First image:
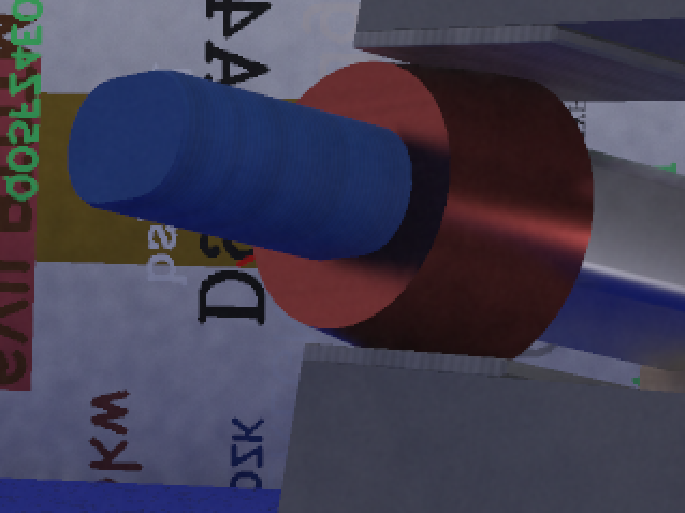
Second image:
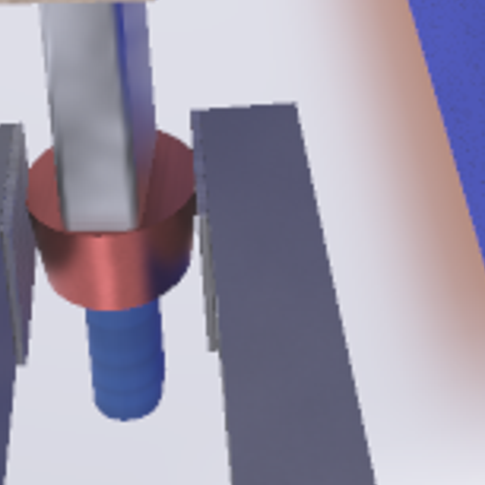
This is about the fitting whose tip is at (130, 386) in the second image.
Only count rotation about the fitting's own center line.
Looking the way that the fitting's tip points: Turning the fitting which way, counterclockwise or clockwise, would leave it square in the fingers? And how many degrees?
Counterclockwise, 7°
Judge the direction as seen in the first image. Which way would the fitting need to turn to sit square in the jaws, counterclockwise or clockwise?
Clockwise
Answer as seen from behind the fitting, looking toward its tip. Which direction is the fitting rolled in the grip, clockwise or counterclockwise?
Clockwise
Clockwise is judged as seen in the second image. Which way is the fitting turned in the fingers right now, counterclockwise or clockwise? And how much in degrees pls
Clockwise, 7°
